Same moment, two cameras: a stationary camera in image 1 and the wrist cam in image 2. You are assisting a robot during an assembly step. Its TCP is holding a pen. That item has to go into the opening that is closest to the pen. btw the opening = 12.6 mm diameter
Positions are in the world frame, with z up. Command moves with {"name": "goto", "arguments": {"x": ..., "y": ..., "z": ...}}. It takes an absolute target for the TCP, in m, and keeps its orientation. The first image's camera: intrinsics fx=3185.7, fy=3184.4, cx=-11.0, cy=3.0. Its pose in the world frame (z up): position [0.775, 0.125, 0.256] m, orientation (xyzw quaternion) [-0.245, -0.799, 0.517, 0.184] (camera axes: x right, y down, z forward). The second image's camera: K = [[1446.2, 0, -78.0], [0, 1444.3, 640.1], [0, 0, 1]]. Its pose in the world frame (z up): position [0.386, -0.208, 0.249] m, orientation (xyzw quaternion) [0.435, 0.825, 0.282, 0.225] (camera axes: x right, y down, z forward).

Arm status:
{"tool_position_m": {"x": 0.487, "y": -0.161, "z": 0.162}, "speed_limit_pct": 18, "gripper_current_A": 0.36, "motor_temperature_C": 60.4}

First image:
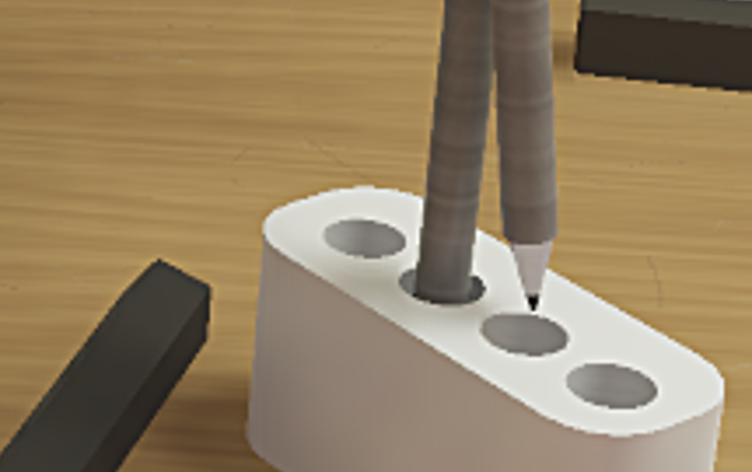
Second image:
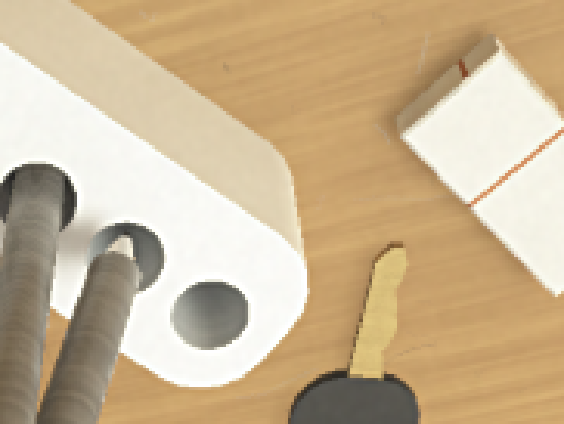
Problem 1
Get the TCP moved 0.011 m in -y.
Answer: {"name": "goto", "arguments": {"x": 0.487, "y": -0.172, "z": 0.162}}
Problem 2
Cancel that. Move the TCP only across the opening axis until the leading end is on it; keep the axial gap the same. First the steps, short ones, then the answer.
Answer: Now at {"x": 0.487, "y": -0.161, "z": 0.162}
Move by {"x": 0.004, "y": 0.003, "z": 0.000}
x: 0.487 + 0.004 = 0.491
y: -0.161 + 0.003 = -0.158
z: 0.162 + 0.000 = 0.162
So: {"name": "goto", "arguments": {"x": 0.491, "y": -0.158, "z": 0.162}}
